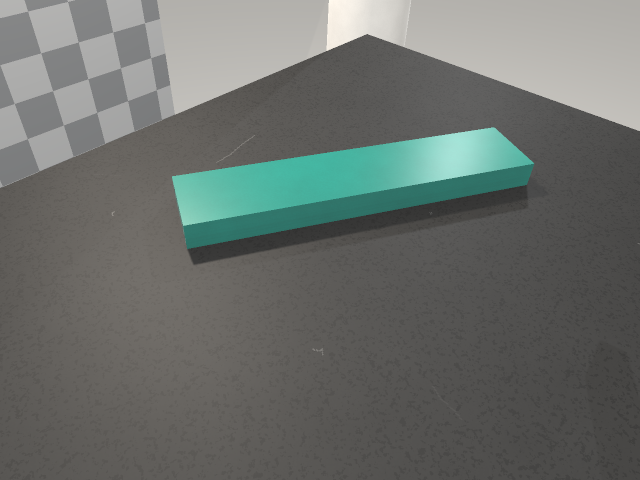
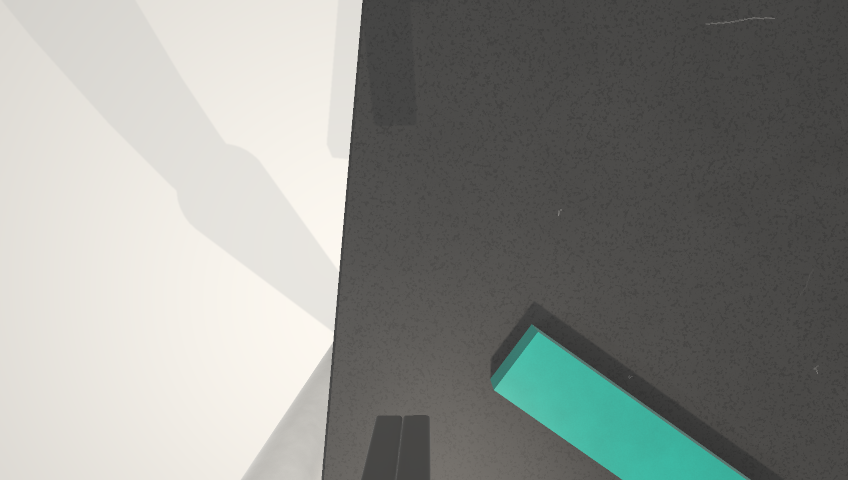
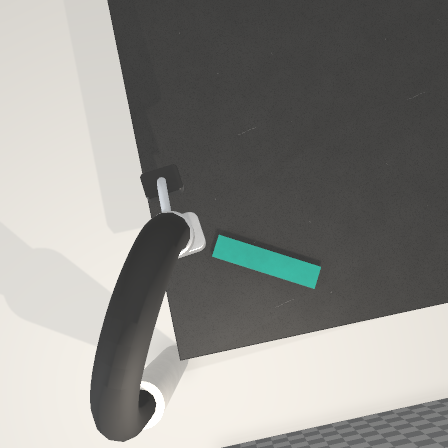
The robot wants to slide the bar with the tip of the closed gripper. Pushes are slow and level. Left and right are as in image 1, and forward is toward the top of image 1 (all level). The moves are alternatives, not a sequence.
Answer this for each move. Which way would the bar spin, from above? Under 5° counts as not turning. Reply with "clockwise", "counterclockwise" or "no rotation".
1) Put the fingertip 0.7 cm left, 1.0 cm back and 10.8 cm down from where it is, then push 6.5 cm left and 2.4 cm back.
no rotation
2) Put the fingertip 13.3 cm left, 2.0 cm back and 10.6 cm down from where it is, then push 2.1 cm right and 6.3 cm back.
clockwise
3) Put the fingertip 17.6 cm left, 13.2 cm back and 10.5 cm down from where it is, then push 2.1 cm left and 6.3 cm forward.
clockwise
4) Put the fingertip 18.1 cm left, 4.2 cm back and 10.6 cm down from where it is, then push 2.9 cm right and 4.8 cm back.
counterclockwise
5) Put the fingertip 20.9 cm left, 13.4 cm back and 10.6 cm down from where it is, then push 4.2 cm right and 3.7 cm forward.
clockwise
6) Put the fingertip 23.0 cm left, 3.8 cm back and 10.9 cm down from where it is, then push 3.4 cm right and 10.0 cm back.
counterclockwise
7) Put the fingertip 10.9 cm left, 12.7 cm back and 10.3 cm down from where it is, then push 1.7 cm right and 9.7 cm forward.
counterclockwise
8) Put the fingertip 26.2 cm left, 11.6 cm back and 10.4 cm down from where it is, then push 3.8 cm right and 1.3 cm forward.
no rotation
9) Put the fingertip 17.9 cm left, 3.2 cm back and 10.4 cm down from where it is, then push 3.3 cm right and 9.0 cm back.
counterclockwise
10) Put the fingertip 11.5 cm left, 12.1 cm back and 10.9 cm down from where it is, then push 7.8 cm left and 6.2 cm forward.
clockwise
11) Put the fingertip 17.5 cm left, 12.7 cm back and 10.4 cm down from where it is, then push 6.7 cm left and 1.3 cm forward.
clockwise
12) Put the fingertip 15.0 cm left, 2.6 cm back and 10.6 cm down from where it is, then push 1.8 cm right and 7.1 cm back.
clockwise
